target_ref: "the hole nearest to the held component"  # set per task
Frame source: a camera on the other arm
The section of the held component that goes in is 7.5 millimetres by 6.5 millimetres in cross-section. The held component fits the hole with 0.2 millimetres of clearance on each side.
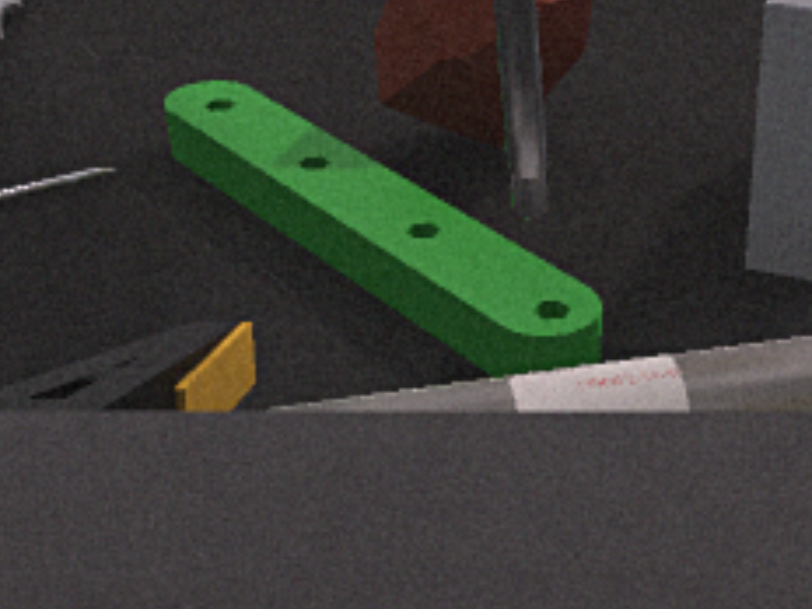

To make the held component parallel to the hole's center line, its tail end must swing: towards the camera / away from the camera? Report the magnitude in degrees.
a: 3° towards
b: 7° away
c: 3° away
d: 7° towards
b
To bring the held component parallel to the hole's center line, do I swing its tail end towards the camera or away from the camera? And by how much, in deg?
away, 7°
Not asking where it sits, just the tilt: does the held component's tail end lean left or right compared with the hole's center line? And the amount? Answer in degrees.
left, 3°
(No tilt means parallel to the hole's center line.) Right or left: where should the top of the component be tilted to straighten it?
right
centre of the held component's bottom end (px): [531, 209]
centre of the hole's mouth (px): [551, 309]
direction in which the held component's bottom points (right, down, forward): [0.00, 0.77, 0.64]
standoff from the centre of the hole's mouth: 22 mm
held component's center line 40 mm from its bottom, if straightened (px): [528, 15]
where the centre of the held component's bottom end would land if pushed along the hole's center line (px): [532, 306]
